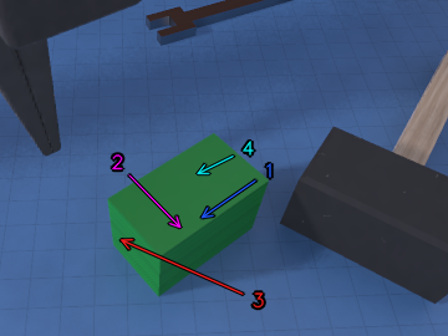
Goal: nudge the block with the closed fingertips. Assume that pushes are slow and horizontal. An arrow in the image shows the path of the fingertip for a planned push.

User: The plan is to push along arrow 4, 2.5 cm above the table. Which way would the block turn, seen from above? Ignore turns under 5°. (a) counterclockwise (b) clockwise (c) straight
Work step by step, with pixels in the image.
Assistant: The push goes from [233, 156] to [198, 173].
In the image, it goes mostly left.
The center of mass is at [186, 214].
The push's line passes above the center of mass.
Pushing left, above the center of mass, turns it counterclockwise.
Answer: a
